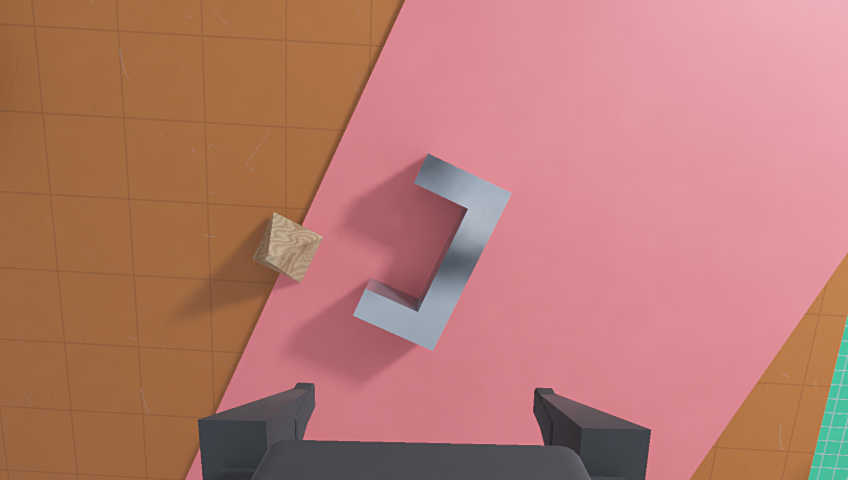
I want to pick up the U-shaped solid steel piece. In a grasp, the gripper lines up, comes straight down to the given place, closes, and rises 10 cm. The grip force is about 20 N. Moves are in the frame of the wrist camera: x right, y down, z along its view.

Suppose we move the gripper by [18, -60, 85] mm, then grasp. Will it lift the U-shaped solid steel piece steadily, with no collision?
Yes.

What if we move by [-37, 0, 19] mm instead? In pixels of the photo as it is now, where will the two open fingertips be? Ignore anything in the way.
[235, 378] and [429, 382]

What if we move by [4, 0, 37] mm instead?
[344, 365] and [520, 369]

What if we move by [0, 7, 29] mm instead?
[332, 386] and [515, 389]

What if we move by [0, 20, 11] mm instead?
[322, 437] and [526, 442]
